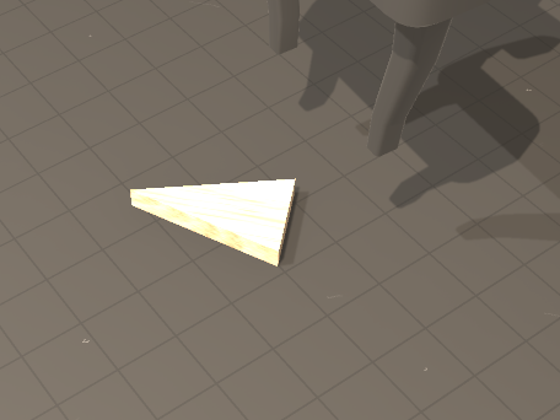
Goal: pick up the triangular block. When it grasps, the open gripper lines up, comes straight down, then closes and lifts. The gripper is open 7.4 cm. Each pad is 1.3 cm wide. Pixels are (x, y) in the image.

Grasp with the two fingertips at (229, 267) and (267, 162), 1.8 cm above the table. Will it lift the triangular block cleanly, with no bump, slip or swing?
No.
